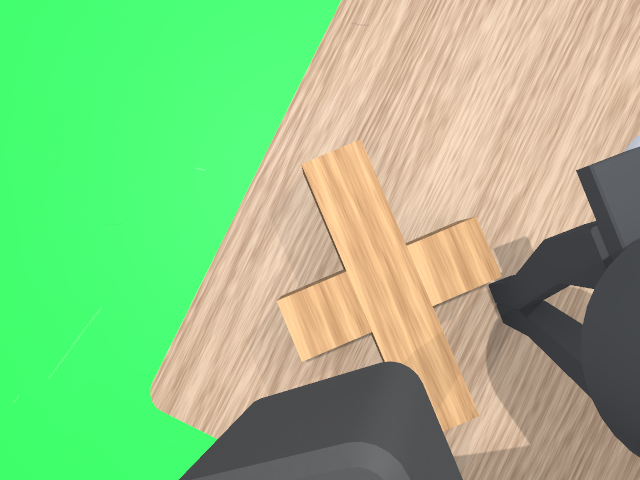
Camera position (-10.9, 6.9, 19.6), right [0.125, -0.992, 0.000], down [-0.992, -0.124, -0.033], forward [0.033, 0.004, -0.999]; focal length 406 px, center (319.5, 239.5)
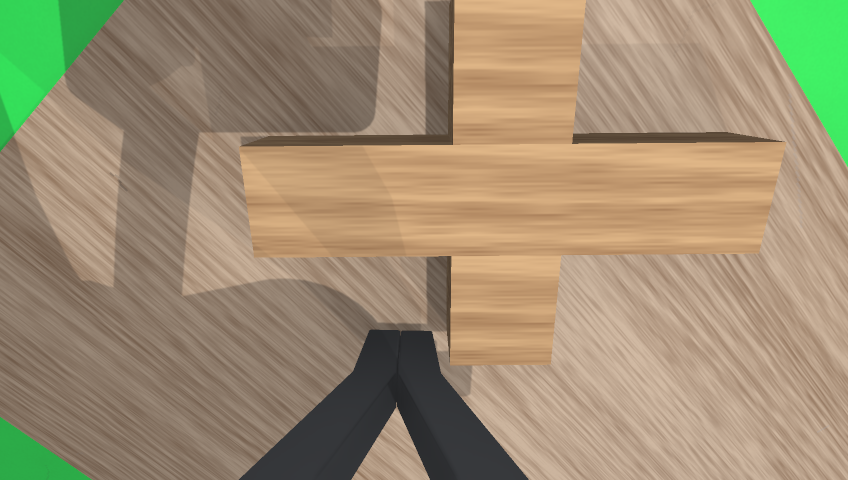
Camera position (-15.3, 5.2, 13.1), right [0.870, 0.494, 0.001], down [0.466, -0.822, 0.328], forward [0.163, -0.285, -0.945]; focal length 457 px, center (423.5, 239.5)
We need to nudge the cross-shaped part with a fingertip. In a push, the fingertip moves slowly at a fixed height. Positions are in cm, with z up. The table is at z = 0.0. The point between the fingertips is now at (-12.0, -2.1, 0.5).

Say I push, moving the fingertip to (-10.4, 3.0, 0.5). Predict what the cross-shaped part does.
It slides, and turns counterclockwise by about 35° (seen from above).
